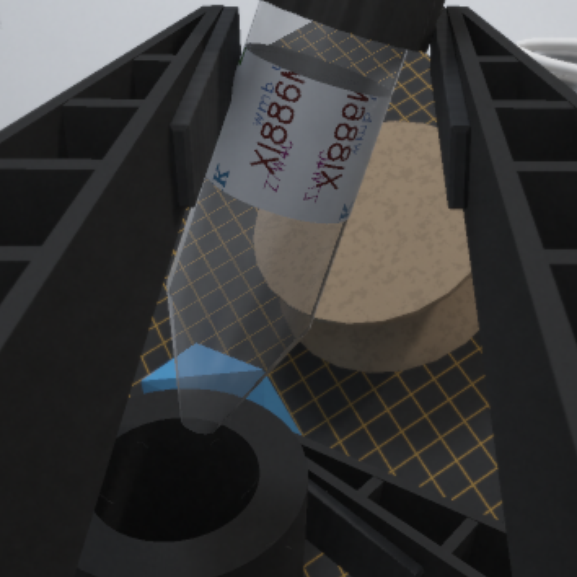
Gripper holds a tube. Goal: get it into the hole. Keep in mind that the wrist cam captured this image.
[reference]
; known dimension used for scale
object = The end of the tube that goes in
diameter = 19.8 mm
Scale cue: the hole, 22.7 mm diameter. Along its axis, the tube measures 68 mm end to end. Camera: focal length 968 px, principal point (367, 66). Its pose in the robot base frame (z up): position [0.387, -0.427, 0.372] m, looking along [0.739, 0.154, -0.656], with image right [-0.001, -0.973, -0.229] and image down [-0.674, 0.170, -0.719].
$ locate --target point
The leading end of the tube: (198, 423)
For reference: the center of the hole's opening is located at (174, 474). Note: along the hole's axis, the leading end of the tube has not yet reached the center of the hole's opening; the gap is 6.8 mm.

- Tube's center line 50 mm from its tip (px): (317, 72)
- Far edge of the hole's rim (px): (175, 418)
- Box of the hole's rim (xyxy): [87, 417, 259, 541]
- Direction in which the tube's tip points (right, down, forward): [-0.32, 0.94, 0.12]
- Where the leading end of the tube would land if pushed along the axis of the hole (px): (198, 463)
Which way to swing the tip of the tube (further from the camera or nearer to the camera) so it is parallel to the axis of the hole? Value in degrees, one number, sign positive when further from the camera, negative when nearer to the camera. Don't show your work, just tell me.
+9
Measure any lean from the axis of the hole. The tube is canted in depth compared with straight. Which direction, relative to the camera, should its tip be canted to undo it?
Away from the camera
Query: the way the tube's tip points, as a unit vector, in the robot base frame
[-0.54, 0.49, -0.68]
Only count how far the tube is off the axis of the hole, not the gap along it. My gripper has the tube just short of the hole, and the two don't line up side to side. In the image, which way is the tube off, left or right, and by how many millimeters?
Right, 3.1 mm
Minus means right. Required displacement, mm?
3.1 mm
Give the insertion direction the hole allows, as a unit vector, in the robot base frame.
[-0.39, 0.27, -0.88]
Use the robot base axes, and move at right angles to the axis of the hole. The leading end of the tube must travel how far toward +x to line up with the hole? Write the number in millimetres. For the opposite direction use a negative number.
-2.0
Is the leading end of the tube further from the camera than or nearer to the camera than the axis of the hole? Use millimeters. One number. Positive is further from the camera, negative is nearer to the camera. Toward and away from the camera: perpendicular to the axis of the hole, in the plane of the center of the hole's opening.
+1.7
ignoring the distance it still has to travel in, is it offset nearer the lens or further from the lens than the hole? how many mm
further from the lens, 1.7 mm
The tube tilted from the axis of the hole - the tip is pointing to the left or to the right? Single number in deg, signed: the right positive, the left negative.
-17
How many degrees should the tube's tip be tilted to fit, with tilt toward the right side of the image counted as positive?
17°
